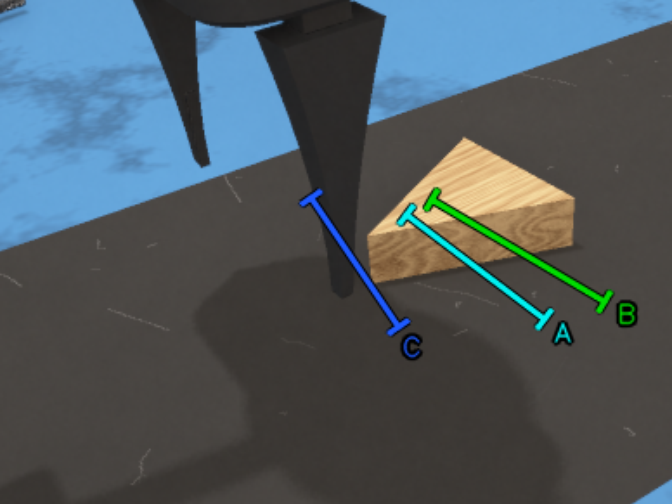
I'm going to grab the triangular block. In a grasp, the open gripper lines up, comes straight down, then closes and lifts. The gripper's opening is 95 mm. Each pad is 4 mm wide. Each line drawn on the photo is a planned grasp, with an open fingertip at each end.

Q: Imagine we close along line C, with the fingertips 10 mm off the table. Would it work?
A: No
